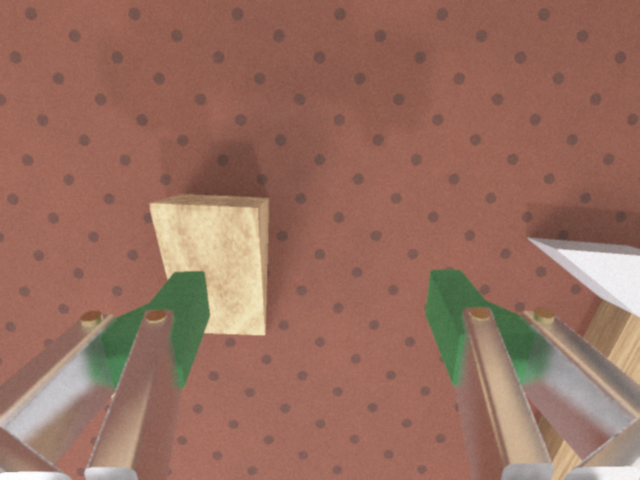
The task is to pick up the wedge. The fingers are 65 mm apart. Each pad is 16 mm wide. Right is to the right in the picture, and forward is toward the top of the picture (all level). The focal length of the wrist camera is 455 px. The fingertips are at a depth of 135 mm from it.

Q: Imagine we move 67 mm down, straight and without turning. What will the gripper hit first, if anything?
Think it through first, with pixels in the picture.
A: Path of the gripper's tip: [318, 293] to [317, 248]
Height above the table: 85 mm to 18 mm
After 54 mm, a finger hits the wedge at [234, 238].
Answer: The wedge

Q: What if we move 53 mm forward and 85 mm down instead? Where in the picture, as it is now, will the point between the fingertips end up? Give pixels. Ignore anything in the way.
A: [316, 126]

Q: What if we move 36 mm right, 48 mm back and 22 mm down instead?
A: [416, 402]
